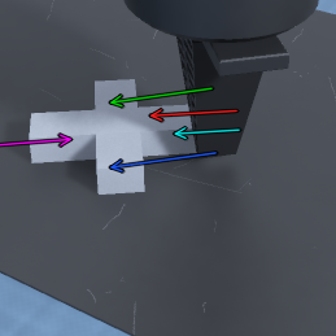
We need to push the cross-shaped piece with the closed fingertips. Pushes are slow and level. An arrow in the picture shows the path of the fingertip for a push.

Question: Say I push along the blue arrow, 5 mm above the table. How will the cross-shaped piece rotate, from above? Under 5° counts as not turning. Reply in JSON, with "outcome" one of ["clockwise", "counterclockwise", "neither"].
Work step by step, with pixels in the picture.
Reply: The push goes from [216, 152] to [111, 167].
In the picture, it goes mostly left.
The center of mass is at [117, 132].
The push's line passes below the center of mass.
Pushing left, below the center of mass, turns it clockwise.
Answer: {"outcome": "clockwise"}
